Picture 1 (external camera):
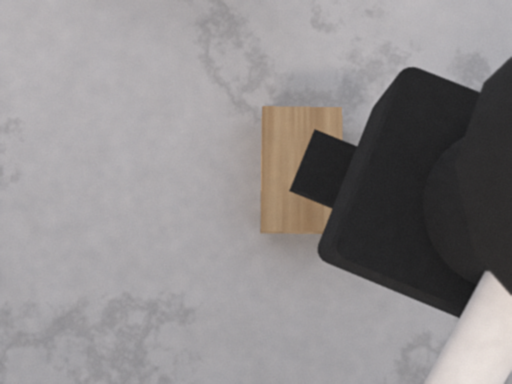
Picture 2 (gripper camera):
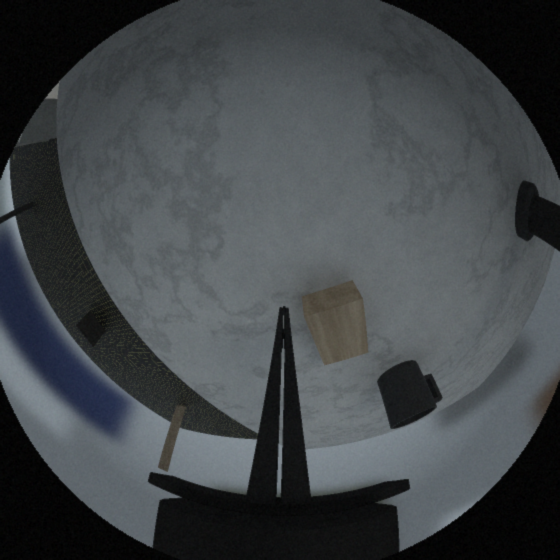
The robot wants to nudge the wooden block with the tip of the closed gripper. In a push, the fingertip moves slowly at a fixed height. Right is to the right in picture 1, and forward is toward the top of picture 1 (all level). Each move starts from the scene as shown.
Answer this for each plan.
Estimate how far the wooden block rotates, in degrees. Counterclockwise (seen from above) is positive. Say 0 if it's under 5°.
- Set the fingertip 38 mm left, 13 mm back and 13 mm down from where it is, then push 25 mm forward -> 0
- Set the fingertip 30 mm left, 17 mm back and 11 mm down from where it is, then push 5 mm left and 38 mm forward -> 0
